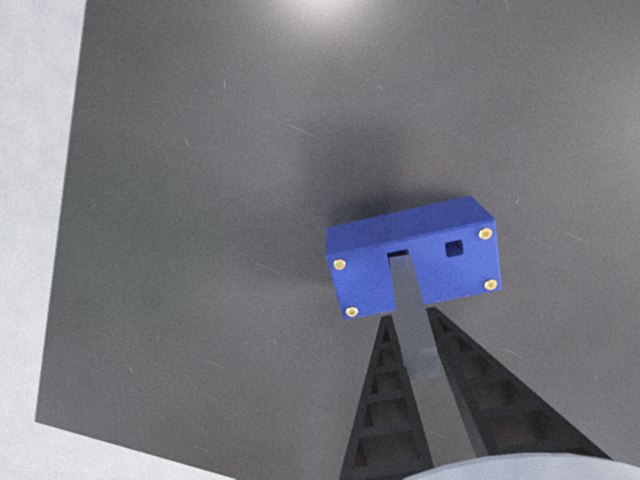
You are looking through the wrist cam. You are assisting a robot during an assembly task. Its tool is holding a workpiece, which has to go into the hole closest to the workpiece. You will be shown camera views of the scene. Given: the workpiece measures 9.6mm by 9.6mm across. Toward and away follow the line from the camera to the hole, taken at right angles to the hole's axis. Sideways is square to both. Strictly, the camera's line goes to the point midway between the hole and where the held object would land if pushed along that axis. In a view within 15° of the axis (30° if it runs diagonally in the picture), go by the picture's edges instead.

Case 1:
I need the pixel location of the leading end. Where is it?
[401, 265]

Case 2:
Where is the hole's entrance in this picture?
[399, 260]

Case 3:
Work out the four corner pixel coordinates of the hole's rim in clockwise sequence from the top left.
[386, 253], [408, 248], [411, 267], [390, 271]

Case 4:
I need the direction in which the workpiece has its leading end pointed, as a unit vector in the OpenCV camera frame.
[0.12, -0.30, 0.95]

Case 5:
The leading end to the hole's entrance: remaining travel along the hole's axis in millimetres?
9 mm

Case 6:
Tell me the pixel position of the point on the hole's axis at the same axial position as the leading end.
[402, 269]

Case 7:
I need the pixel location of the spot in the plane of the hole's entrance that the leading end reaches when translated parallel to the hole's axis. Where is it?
[398, 257]

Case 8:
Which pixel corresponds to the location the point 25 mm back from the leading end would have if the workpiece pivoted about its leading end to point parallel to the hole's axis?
[410, 294]

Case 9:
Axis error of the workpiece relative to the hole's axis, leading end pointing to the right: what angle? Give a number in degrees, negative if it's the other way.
2.5

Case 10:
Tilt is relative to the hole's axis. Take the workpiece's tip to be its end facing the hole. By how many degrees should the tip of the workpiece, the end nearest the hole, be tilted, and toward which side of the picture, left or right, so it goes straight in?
2.5° to the left

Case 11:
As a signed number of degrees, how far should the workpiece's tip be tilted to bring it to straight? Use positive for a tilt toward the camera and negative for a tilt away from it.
+7.3°

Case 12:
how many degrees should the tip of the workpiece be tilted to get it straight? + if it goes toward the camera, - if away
+7.3°

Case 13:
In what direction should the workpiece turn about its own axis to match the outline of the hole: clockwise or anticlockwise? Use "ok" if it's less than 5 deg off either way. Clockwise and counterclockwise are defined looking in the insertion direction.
ok

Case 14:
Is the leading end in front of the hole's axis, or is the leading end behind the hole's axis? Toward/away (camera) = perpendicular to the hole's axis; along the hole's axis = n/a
In front
